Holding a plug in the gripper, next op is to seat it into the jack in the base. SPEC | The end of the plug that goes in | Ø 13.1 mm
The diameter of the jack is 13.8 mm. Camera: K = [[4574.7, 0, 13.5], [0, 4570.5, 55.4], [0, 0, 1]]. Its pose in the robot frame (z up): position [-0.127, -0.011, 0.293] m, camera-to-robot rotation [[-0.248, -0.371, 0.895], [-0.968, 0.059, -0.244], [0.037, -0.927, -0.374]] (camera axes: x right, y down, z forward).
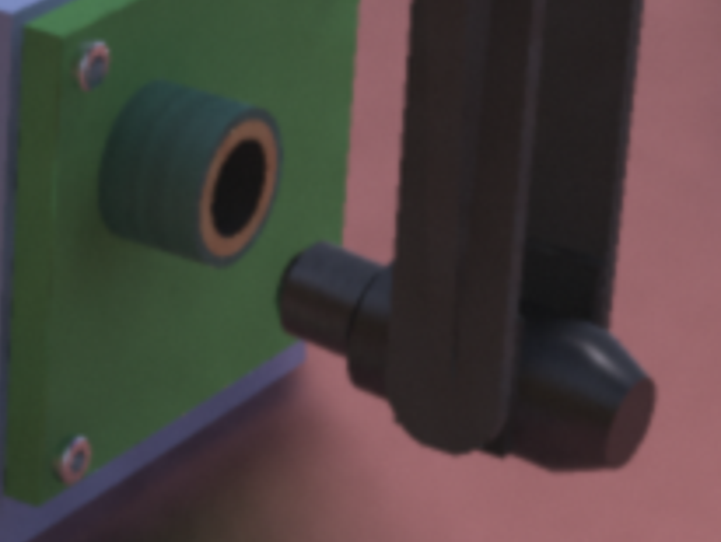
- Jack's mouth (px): [238, 188]
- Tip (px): [294, 282]
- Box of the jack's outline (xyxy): [210, 137, 266, 238]
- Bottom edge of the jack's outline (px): [223, 238]
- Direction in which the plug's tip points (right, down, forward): [-0.81, -0.33, 0.49]
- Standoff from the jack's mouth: 14 mm
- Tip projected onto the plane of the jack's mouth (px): [204, 254]
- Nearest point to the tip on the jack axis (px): [328, 215]
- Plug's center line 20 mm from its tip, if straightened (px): [429, 324]
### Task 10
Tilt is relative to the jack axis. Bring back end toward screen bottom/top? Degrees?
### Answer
Toward screen top, 5°
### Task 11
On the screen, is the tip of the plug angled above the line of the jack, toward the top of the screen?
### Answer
Yes
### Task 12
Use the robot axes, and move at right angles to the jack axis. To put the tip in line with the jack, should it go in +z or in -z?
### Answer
+z
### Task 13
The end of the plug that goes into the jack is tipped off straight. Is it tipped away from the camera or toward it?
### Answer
toward
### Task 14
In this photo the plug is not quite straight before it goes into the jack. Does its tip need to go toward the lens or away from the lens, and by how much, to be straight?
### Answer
Away from the lens, 2°
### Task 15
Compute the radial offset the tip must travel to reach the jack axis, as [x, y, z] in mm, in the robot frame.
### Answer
[5.0, -5.8, 6.9]
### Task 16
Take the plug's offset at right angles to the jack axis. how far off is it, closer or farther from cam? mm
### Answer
closer, 4 mm
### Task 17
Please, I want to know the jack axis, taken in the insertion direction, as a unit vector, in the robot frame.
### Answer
[0.76, 0.65, 0.00]
